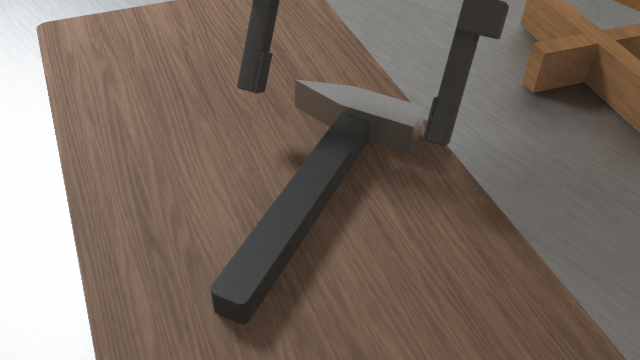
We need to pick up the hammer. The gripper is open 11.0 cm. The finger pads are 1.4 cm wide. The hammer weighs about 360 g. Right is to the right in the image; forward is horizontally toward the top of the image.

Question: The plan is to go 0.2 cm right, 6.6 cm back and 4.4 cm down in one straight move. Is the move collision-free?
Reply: No.
